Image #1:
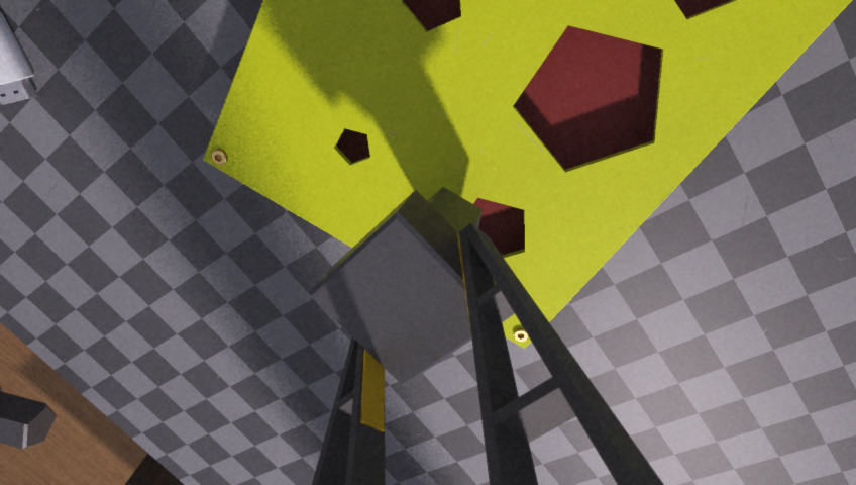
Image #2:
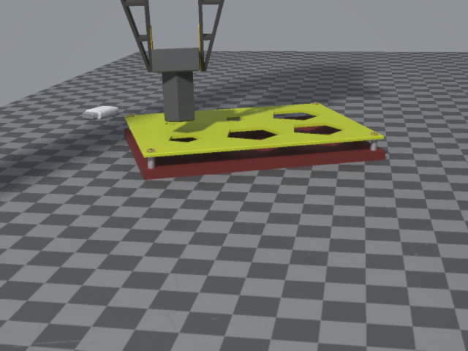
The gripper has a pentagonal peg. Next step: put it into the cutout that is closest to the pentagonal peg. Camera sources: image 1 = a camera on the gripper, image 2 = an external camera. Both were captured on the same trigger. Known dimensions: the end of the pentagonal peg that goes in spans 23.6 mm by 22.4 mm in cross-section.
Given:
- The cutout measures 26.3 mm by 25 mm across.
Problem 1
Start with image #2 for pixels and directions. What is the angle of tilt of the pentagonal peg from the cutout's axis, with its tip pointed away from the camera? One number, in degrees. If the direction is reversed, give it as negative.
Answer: -6.5
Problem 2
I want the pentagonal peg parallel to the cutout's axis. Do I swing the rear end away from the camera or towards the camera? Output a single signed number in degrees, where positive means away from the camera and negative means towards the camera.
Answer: -6.5
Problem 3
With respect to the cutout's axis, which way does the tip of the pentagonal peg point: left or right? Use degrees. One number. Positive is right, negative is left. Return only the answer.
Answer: 0.8
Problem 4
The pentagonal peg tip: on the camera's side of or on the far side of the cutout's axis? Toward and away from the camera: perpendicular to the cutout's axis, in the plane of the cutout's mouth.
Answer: Far side
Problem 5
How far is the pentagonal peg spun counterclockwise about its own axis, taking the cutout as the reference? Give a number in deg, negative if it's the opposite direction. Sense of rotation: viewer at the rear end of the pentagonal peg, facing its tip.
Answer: -13.4
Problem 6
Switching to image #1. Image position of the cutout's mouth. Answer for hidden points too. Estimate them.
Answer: (492, 231)
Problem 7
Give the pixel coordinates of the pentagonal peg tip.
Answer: (449, 221)
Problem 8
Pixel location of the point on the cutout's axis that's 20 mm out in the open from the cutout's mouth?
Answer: (488, 260)
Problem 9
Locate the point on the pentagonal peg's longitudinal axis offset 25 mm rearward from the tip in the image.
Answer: (430, 253)
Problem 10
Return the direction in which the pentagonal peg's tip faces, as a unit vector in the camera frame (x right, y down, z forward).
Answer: [0.26, -0.40, 0.88]
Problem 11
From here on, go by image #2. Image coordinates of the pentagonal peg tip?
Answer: (180, 120)
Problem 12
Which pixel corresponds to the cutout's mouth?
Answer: (184, 138)
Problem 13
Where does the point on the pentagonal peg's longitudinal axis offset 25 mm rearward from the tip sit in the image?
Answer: (178, 88)
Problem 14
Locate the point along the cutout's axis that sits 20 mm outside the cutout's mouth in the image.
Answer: (183, 112)
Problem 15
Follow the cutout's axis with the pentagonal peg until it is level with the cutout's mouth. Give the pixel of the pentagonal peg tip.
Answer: (180, 133)
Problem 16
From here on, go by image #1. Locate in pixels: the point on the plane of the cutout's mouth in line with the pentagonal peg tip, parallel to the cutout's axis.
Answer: (452, 208)
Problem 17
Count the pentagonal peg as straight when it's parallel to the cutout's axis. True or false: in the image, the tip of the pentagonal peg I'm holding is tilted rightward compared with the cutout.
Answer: True
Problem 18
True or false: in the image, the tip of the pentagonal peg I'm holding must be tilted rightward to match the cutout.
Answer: False
